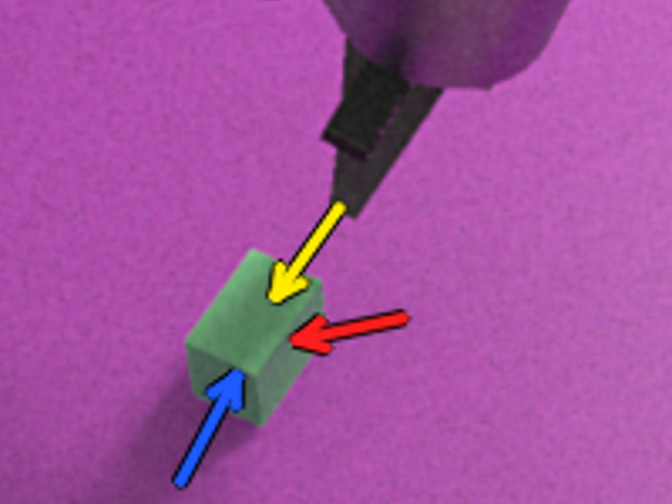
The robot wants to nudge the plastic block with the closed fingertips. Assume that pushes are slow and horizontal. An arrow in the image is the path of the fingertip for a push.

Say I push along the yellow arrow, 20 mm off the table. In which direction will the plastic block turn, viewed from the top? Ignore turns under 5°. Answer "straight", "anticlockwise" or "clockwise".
straight
